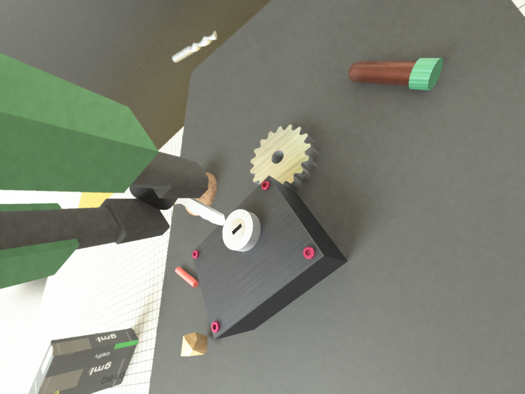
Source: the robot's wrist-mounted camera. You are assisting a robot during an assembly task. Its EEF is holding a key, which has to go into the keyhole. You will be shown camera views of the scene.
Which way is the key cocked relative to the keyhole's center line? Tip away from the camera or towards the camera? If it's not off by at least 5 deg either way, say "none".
towards
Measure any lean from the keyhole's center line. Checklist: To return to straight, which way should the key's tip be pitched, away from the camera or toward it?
The tip should be pitched 24° away from the camera.
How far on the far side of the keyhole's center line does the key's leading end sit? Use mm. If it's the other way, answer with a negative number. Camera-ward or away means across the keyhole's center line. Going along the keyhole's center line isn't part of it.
-1.1
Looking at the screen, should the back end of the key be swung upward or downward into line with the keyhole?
downward
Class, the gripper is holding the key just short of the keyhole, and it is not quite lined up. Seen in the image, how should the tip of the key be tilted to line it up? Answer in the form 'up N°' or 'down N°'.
up 12°
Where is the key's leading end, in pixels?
(223, 222)
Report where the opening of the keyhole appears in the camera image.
(236, 229)
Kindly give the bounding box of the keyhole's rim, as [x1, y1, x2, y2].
[231, 223, 242, 235]
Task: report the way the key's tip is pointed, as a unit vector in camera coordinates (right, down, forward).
[0.77, 0.50, 0.39]
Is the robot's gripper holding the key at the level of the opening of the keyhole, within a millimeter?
no
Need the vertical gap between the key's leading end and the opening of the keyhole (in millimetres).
13.0 mm
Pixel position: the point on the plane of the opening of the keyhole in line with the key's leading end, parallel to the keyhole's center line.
(238, 227)
